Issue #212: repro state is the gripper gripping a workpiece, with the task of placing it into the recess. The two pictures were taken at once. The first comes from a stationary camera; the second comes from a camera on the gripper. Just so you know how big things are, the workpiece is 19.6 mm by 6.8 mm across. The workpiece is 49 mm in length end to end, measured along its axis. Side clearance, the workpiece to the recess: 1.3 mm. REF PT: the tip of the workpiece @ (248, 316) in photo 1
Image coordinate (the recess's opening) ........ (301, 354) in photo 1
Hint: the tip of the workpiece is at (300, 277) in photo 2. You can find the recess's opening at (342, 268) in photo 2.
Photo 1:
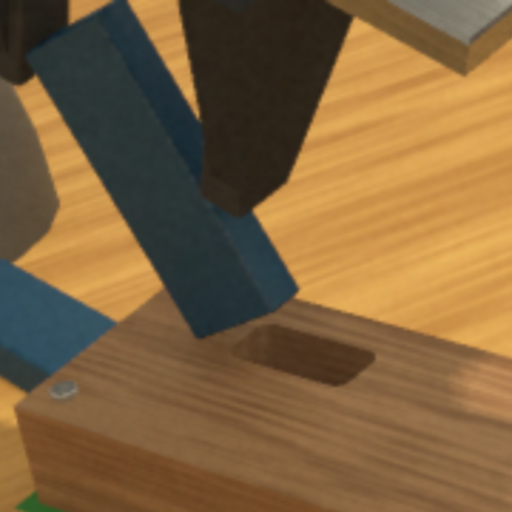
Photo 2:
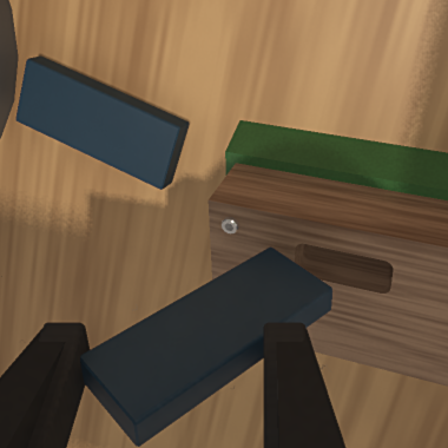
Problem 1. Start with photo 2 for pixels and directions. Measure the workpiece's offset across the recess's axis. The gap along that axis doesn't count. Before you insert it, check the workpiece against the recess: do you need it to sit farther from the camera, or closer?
Closer

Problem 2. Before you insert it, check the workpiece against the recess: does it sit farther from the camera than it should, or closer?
Farther

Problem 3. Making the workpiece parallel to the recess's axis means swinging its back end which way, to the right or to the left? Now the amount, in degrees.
right, 28 degrees

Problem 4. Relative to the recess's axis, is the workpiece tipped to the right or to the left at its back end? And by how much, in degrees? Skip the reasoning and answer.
left, 28 degrees

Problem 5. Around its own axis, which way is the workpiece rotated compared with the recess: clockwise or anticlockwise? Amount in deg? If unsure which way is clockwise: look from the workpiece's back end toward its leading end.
0 degrees

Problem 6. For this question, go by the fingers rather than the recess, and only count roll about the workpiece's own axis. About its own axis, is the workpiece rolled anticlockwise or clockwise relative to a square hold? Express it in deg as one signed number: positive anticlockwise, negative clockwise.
-1
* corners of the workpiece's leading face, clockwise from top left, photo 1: (195, 342), (224, 318), (303, 289), (273, 313)
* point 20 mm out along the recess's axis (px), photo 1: (277, 236)
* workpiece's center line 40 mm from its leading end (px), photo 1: (105, 78)
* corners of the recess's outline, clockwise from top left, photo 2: (295, 241), (394, 262), (389, 295), (294, 274)
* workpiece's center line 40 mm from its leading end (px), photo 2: (148, 373)
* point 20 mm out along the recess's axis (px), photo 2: (320, 331)
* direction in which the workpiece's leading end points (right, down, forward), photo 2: [0.73, -0.32, 0.60]
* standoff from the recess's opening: 5 mm
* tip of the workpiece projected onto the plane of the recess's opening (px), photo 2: (306, 263)
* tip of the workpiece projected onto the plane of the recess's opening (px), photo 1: (254, 344)
